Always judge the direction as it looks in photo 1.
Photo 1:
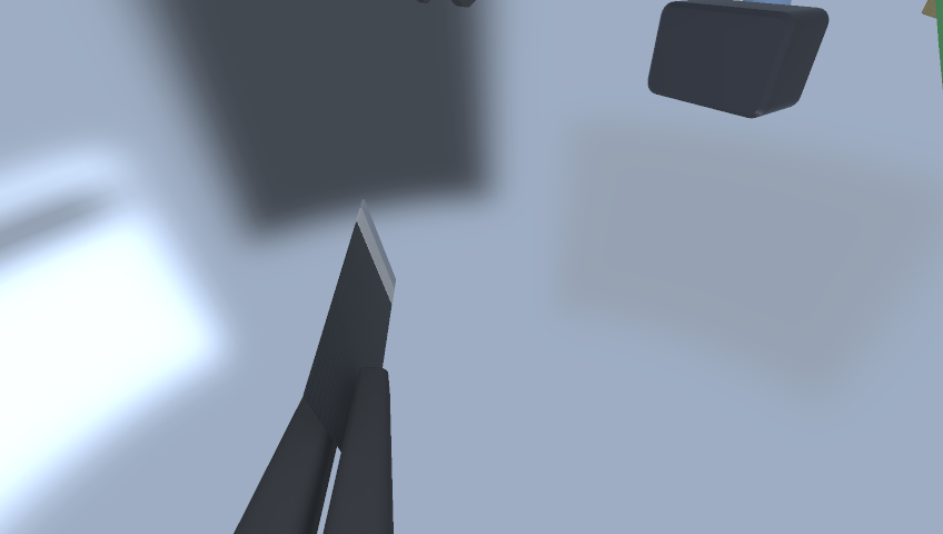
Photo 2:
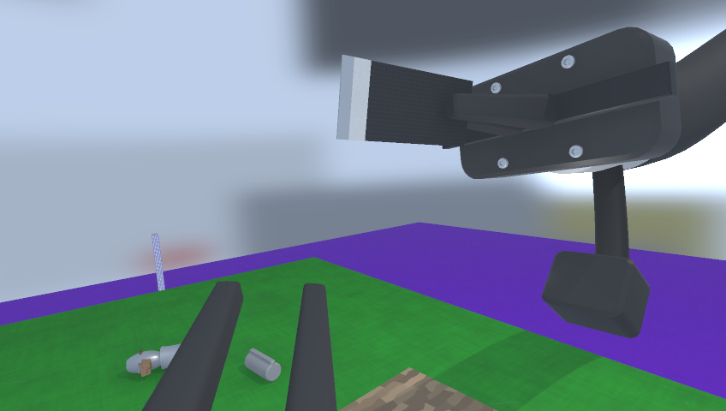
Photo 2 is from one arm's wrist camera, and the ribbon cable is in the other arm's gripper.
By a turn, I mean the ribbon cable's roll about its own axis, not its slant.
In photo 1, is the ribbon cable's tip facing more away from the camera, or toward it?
away
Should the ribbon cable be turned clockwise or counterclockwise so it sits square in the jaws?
clockwise
